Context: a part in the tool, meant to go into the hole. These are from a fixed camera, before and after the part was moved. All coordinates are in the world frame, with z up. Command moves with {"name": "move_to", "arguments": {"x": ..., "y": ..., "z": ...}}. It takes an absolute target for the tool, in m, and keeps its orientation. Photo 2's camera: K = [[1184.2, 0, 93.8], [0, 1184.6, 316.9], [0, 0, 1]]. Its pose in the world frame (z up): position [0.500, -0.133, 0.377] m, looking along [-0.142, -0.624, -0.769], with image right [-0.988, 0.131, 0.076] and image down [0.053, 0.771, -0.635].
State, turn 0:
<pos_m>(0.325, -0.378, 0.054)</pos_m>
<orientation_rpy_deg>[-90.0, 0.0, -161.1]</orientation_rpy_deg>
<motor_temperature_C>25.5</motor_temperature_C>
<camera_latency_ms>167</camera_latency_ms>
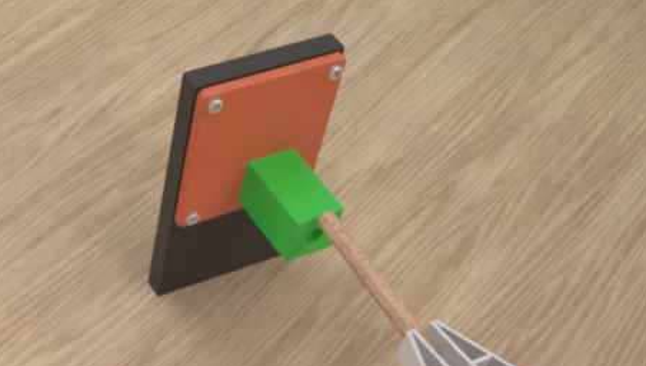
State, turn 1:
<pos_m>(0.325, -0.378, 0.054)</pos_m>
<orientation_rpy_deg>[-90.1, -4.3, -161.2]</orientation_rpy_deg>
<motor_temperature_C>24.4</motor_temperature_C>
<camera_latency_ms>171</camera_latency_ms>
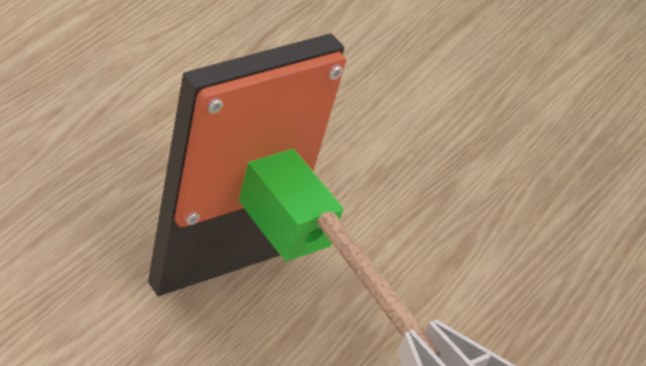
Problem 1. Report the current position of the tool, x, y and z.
(0.325, -0.378, 0.054)
